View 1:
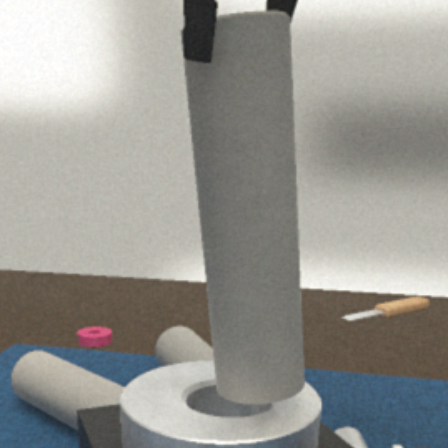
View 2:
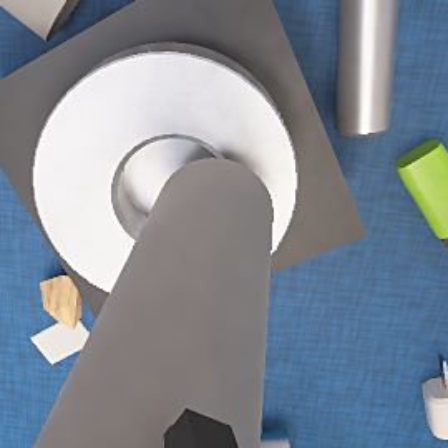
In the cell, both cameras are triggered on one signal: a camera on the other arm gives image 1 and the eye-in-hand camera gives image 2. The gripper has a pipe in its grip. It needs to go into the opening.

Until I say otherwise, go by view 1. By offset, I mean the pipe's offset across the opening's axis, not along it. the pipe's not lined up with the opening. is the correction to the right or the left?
to the left

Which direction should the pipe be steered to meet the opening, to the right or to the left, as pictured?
It should be steered to the left.

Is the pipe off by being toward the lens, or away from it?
Toward the lens, 3.3 mm.

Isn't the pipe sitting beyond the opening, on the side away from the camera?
No

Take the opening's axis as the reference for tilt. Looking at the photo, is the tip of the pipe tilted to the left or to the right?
To the right.

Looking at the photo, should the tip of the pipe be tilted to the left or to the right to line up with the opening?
To the left.

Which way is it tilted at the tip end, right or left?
right
